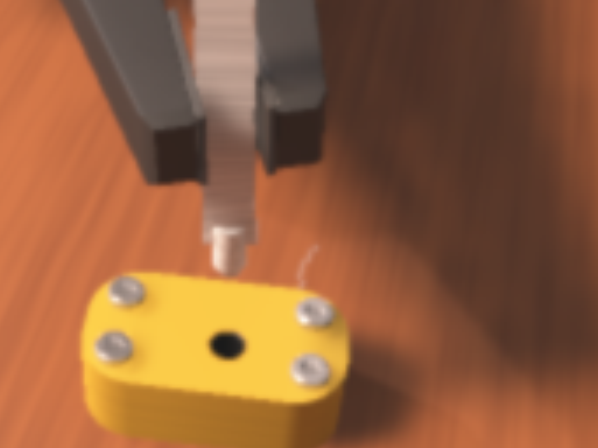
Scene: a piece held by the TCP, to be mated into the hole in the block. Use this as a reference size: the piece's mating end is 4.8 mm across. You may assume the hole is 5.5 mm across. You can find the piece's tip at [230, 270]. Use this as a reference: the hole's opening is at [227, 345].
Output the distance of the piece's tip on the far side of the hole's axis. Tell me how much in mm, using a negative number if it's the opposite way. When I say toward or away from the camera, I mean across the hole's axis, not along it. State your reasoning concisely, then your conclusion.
Bottom at [230, 270], hole at [227, 345]
Gap along the axis ≈ 18.3 mm
Pushed straight in, it lands at [225, 351]
Its miss has a component of 6.2 px nearer to the camera
Scale that way ≈ 5.11 px/mm
Offset = 6.2 / 5.11 = 1.2 mm
Answer: -1.2

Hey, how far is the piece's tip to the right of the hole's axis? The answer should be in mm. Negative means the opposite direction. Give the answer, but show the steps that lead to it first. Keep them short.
Bottom at [230, 270], hole at [227, 345]
Gap along the axis ≈ 18.3 mm
Pushed straight in, it lands at [225, 351]
Its miss has a component of 1.6 px to the left
Scale that way ≈ 6.51 px/mm
Offset = 1.6 / 6.51 = 0.2 mm
Answer: -0.2

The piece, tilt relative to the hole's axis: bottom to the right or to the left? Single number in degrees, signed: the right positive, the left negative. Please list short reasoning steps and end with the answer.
Bottom at [230, 270]
30 mm back along its center line: [227, 109]
If it were straight, that would be at [240, 108]
The difference has a component of 13.0 px to the left
At about 7.98 px/mm, that's 13.0 / 7.98 = 1.6 mm
Its tail end leans asin(1.6 / 30) = 3° that way, so its bottom points to the right
Answer: 3

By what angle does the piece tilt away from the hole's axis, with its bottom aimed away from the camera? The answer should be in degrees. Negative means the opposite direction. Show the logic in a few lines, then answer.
If it were straight, the piece would be seen about 43° from end-on
It's seen about 42° from end-on
Its tail end leans 43 - 42 = 1° nearer to the camera, so its bottom points further from the camera
Answer: 1
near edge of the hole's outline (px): [226, 359]
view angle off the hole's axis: 39°
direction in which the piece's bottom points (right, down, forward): [0.06, 0.72, 0.69]
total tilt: 3°
